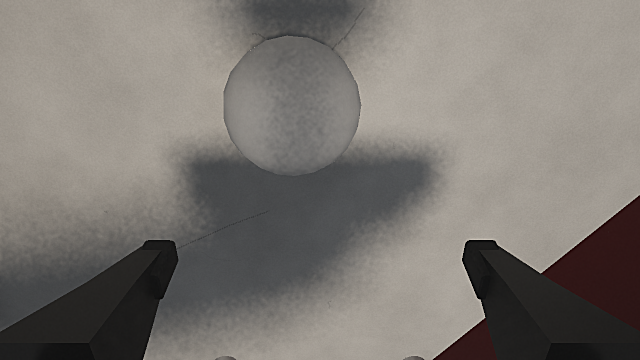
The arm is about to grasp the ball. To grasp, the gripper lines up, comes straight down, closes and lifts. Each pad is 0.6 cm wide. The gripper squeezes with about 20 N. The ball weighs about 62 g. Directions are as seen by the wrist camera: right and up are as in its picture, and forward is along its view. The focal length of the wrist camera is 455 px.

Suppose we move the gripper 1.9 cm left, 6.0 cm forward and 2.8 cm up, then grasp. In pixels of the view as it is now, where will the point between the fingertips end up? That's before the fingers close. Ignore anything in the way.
(274, 162)

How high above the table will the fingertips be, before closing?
4.1 cm

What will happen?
It slips out as the fingers close.

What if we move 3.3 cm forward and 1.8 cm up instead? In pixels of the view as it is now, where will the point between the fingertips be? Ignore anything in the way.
(320, 187)

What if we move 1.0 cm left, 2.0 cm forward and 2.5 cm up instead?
(289, 166)

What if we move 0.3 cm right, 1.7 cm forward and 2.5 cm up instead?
(330, 165)

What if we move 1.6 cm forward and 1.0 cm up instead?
(320, 213)

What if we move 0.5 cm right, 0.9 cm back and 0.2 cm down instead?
(337, 262)

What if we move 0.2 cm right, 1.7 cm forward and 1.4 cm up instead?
(325, 201)

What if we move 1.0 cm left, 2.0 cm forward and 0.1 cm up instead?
(290, 237)

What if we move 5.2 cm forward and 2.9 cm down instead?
(320, 301)
